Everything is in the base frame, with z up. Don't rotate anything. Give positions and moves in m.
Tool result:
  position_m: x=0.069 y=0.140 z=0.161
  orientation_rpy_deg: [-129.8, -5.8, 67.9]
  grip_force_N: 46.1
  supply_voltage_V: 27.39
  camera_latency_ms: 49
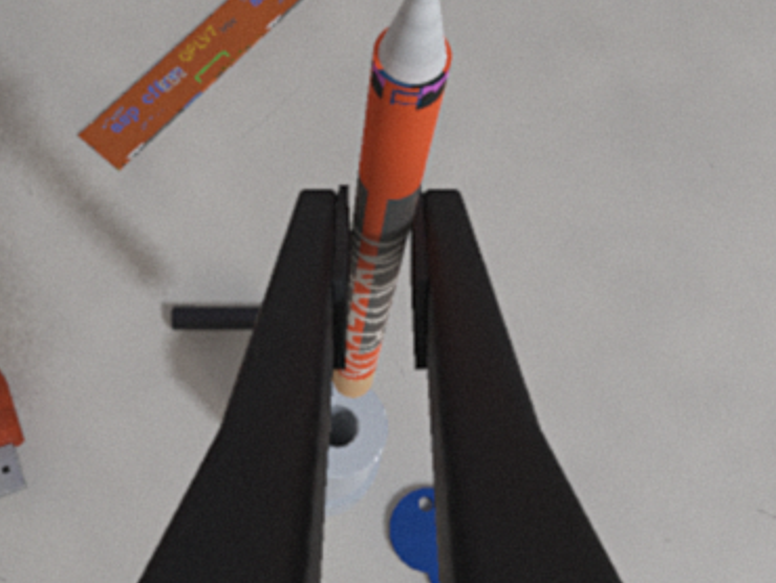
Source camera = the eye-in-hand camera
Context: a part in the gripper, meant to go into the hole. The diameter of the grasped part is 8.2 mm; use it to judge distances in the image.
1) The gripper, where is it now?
x=0.069 y=0.140 z=0.161
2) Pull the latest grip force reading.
46.1 N
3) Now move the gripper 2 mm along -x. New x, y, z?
x=0.067 y=0.140 z=0.161
